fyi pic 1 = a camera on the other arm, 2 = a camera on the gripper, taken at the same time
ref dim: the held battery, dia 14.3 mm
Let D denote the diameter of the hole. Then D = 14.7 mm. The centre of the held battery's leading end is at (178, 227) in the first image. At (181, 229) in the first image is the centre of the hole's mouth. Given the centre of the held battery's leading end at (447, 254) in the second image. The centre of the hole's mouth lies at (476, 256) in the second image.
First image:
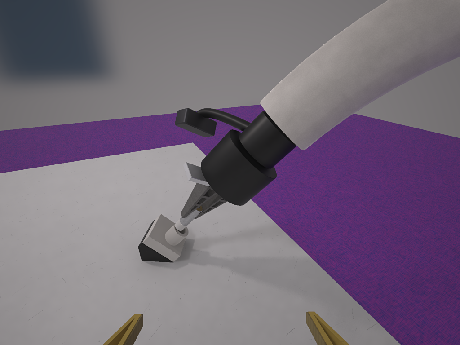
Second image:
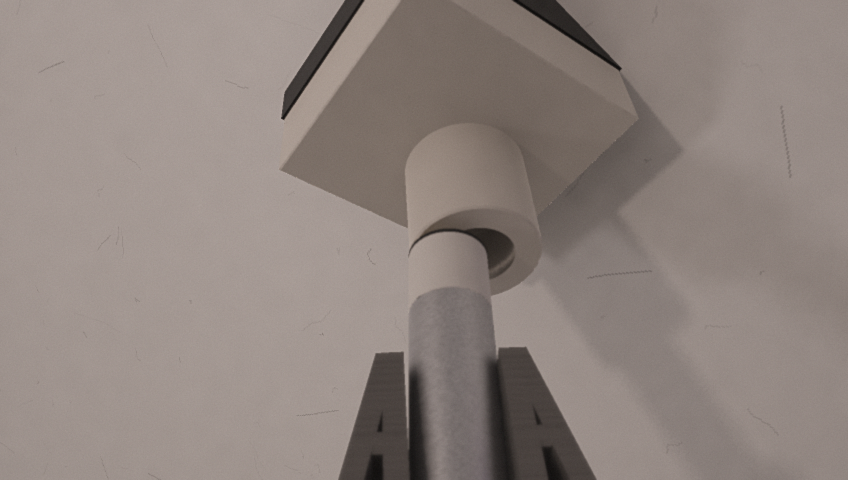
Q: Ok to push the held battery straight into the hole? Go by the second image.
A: No. Tilt the held battery's rear end 2 degrees right, pivoting on its tip. Shift the held battery 5 mm right and 3 mm farther from the camera. Then guide it straight in.
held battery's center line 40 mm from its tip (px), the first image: (194, 211)
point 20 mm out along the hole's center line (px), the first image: (189, 221)
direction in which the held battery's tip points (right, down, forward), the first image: [-0.64, 0.65, 0.42]
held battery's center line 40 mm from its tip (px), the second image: (457, 450)
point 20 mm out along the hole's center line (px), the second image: (488, 340)
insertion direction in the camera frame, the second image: [-0.05, -0.70, 0.71]
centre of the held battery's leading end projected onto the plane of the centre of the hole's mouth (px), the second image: (446, 248)
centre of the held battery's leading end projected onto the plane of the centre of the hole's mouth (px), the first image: (178, 227)
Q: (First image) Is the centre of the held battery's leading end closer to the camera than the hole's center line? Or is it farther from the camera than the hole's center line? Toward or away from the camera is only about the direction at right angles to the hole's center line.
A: closer
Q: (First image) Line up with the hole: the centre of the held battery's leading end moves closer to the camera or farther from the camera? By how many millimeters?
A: farther, 3 mm
